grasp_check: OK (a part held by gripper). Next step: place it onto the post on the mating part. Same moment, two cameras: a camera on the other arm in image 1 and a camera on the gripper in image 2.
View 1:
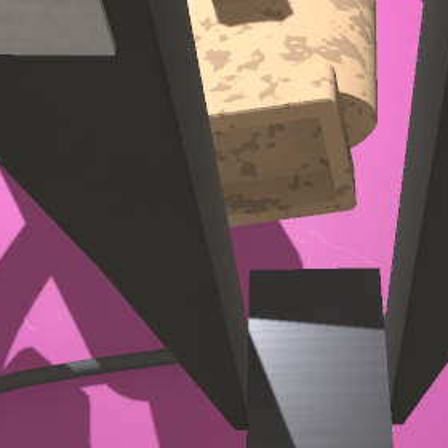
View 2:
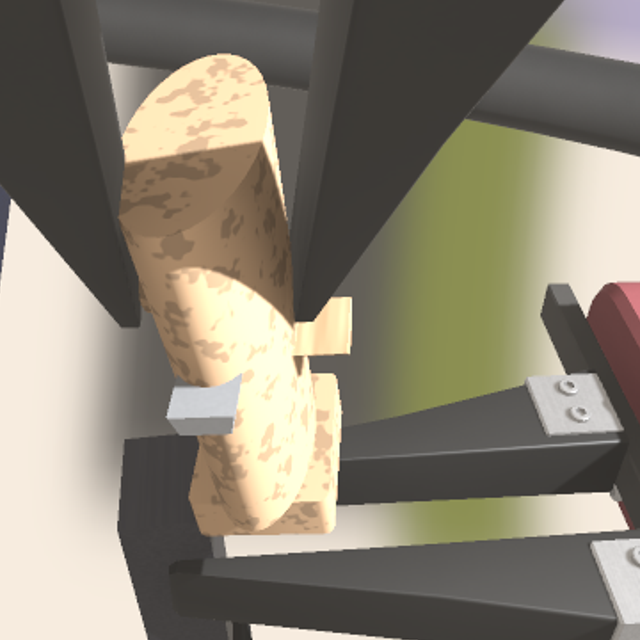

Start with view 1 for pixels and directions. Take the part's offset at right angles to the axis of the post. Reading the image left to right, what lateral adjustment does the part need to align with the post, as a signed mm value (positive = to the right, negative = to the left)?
+9 mm
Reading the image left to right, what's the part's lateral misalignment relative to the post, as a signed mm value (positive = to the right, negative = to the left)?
-9 mm
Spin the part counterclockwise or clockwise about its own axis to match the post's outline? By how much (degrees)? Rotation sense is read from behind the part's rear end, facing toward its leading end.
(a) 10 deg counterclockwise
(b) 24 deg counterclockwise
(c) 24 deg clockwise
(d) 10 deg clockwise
a
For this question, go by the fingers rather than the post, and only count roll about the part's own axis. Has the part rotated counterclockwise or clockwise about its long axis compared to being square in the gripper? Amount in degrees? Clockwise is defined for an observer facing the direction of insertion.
Clockwise, 10 deg
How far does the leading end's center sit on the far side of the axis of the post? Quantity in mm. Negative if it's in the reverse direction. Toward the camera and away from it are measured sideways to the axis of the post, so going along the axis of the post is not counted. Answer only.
-20
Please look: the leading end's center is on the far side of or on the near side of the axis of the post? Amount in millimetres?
Near side, 20 mm
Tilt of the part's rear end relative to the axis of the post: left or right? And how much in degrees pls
0 deg
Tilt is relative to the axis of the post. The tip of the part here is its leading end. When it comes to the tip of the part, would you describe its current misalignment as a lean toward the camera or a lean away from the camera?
Toward
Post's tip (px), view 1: [315, 296]
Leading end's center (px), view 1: [258, 171]
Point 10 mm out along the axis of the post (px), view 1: [314, 249]
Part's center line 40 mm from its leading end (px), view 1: [261, 18]
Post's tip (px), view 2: [163, 478]
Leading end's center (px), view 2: [274, 467]
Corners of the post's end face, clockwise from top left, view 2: [124, 439], [206, 431], [207, 520], [117, 530]
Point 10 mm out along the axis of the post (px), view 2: [156, 441]
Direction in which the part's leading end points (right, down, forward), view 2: [0.13, 0.77, 0.63]
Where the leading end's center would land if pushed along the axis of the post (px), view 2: [277, 502]
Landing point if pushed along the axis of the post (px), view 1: [258, 218]
